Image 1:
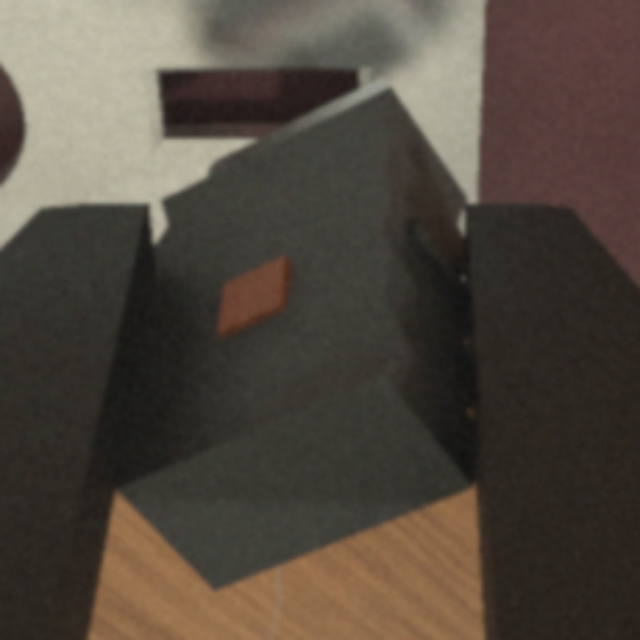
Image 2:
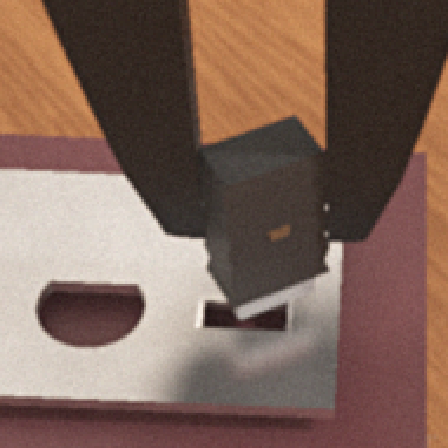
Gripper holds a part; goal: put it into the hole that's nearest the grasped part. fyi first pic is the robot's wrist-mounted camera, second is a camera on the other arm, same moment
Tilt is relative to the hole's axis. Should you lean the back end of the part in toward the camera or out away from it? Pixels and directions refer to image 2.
toward
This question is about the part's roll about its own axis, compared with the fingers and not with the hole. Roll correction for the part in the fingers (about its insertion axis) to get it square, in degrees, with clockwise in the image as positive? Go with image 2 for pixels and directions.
30°
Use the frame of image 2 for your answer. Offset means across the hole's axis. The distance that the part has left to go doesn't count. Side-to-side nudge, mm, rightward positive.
-4.8 mm
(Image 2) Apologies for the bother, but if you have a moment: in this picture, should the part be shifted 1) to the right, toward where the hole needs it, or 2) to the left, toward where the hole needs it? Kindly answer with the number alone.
2
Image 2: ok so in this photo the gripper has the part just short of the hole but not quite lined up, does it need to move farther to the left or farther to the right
farther to the left
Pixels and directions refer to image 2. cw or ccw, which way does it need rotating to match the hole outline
cw
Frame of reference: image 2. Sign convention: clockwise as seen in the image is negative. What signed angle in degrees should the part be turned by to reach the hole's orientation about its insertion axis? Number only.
-30
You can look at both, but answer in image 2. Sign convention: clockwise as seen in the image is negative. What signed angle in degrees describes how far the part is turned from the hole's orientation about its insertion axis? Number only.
30
